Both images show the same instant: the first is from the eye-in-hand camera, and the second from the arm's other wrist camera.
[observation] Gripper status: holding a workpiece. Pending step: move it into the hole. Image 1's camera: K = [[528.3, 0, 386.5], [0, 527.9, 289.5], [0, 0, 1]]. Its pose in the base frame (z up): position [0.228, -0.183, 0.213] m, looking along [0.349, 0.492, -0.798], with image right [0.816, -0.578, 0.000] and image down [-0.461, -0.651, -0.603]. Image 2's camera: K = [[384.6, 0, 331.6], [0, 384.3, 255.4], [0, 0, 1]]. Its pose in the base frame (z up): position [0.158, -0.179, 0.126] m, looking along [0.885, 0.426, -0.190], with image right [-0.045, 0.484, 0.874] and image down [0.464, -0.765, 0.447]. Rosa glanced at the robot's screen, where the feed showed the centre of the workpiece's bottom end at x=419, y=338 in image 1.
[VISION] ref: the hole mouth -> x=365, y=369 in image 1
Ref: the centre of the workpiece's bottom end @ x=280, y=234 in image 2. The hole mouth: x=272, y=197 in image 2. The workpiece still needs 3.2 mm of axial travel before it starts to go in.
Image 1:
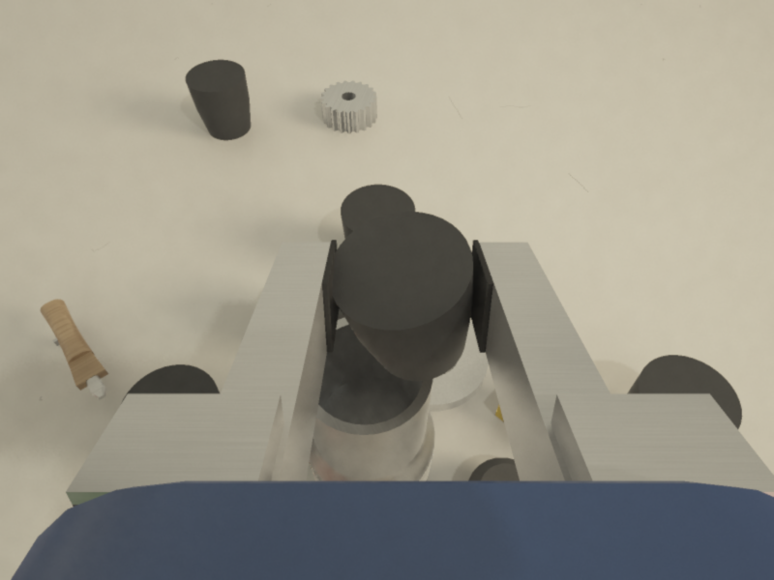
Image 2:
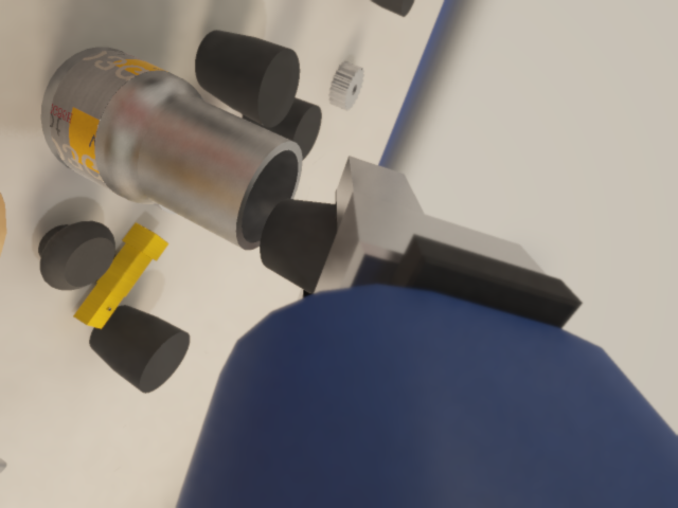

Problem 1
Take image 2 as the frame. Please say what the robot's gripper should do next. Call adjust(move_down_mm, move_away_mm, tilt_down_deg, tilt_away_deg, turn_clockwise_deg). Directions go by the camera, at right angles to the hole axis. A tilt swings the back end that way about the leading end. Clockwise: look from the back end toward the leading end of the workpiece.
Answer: adjust(-10.2, -15.3, 8, 8, 0)
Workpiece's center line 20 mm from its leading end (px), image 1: x=409, y=303
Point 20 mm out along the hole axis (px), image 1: x=363, y=333
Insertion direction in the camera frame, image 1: [0.00, 0.60, 0.80]
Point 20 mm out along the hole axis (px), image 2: x=323, y=223
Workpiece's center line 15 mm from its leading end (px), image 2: x=315, y=245
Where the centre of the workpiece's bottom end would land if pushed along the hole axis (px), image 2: x=273, y=230
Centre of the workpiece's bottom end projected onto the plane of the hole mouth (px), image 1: x=419, y=344
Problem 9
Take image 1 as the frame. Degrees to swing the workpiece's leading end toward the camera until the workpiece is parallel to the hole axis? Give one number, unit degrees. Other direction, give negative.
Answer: 3
